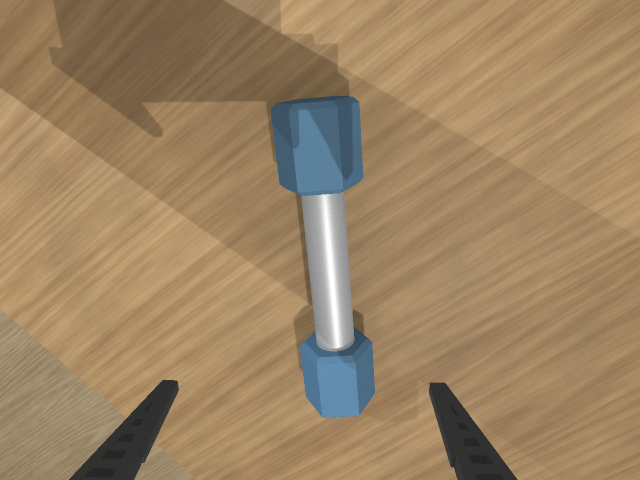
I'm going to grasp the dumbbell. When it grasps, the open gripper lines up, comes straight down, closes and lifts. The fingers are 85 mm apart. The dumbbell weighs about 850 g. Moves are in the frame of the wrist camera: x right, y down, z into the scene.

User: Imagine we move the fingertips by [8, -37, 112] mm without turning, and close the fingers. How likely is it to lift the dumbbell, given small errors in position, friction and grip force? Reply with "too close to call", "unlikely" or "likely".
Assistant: too close to call

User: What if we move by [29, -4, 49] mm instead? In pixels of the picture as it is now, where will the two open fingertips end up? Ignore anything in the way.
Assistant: [277, 340] and [467, 342]

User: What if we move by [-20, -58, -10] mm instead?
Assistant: [105, 211] and [373, 211]

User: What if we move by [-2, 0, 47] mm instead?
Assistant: [206, 351] and [397, 352]
